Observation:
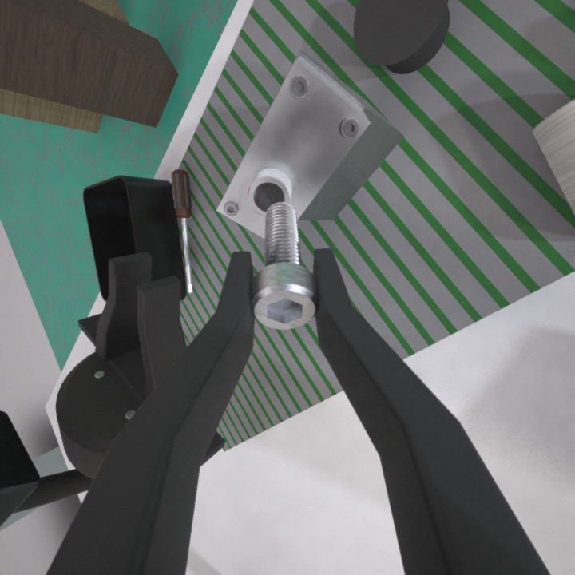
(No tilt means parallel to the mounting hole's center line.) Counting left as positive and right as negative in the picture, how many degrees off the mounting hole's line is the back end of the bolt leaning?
-8.1°
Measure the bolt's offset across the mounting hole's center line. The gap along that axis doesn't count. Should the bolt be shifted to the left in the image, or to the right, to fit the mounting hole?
It should be shifted to the left.
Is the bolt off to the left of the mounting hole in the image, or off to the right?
It's off to the right.
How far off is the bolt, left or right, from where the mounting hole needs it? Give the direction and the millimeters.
6.4 mm right
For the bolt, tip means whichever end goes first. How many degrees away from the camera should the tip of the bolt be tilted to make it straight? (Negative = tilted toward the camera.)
4.1°
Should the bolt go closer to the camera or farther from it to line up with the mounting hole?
Farther
